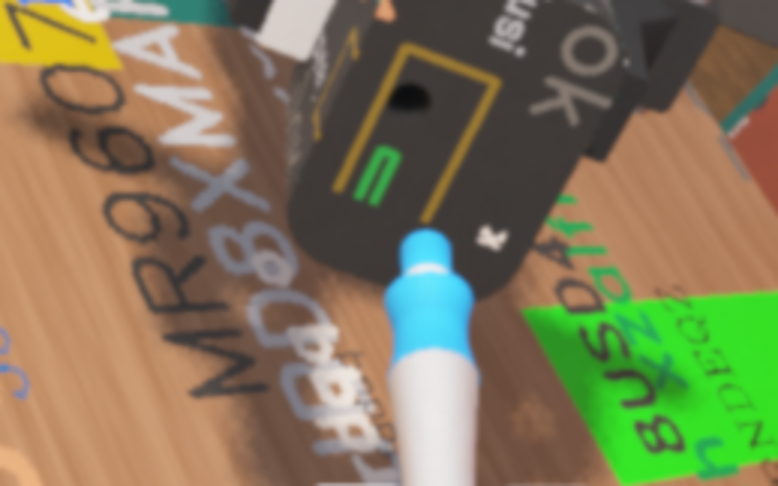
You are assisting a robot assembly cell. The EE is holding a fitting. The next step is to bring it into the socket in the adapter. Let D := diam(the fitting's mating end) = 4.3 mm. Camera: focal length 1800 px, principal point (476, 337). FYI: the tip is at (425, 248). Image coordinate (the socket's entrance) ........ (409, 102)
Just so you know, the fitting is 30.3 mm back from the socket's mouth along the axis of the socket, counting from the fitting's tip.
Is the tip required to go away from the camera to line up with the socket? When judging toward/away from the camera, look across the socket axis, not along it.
Yes
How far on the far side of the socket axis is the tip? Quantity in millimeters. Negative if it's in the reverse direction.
-1.3
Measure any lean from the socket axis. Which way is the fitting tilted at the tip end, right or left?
Right
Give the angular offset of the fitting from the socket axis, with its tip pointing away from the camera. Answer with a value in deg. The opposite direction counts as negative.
-10
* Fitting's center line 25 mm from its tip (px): (437, 461)
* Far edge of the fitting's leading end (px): (427, 266)
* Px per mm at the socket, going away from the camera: 8.7
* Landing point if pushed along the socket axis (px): (408, 91)
